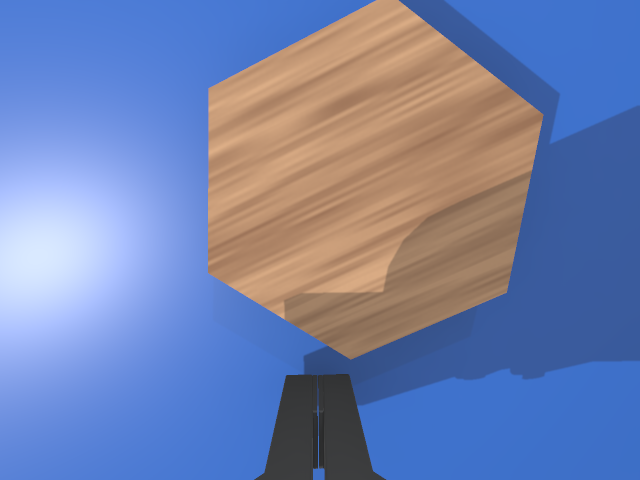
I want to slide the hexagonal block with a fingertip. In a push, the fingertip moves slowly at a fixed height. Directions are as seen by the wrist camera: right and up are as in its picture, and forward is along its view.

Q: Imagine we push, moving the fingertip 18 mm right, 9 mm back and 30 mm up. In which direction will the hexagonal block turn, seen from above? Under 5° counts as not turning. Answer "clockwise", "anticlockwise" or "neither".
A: anticlockwise
